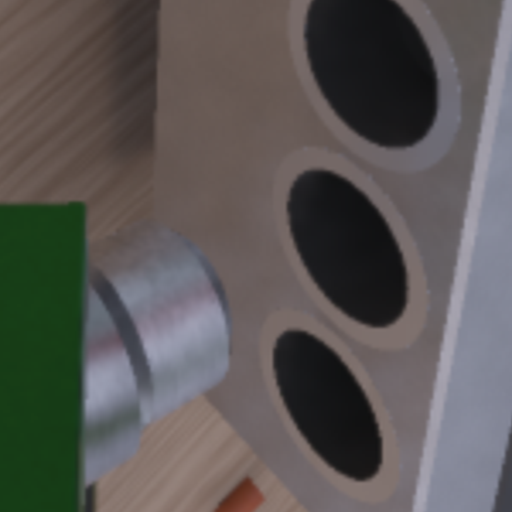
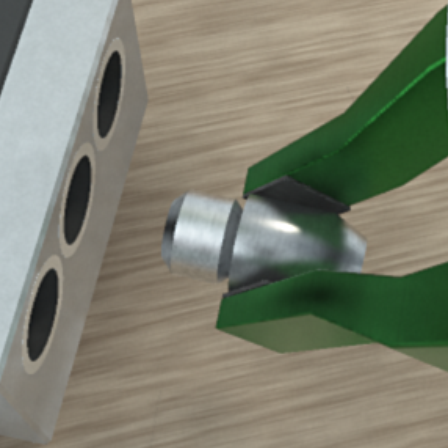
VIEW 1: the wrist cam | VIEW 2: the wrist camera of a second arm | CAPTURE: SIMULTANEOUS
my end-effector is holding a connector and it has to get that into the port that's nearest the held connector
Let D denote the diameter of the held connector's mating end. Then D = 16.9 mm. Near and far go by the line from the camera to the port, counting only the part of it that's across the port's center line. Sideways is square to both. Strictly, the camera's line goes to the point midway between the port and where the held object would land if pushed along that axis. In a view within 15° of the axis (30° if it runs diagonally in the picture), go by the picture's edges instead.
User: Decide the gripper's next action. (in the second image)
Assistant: Move the connector 2.0 mm up in the image and 3.6 mm toward the camera. Then slide it straight in.
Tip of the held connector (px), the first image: (193, 291)
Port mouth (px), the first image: (344, 247)
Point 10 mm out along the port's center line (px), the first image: (276, 287)
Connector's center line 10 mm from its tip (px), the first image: (113, 334)
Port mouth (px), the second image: (77, 200)
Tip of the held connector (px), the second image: (169, 229)
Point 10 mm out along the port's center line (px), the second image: (128, 210)
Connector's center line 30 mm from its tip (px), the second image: (320, 262)
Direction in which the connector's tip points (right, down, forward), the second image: [-0.97, -0.22, 0.05]
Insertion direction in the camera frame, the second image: [-0.98, -0.20, 0.04]
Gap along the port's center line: 17.7 mm
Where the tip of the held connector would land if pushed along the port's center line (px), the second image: (80, 211)
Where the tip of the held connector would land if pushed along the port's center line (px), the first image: (317, 221)
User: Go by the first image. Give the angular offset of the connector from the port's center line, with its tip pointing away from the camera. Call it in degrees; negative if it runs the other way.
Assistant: 1
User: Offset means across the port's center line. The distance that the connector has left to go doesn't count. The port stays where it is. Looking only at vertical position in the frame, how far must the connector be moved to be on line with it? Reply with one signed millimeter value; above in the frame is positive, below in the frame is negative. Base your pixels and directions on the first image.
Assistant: -3.6 mm
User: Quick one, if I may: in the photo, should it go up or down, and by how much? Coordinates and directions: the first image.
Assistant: Down, 3.6 mm
